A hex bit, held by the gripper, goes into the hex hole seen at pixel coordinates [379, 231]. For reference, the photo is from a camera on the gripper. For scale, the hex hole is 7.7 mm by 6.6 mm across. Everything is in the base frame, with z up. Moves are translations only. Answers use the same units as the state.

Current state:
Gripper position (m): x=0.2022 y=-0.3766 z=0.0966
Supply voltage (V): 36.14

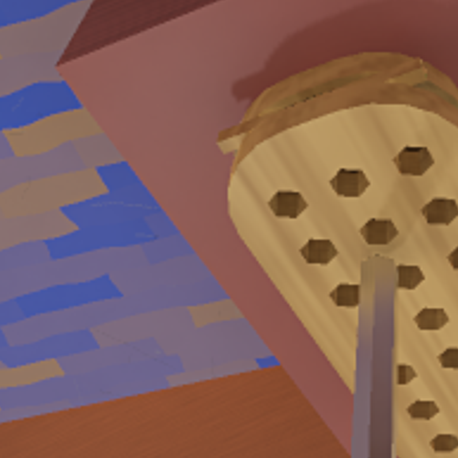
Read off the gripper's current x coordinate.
0.2022
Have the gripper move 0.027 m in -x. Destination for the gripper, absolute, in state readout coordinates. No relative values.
x=0.1752 y=-0.3766 z=0.0966
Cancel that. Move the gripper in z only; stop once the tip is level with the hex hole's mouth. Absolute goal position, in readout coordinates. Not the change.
x=0.2022 y=-0.3766 z=0.0936
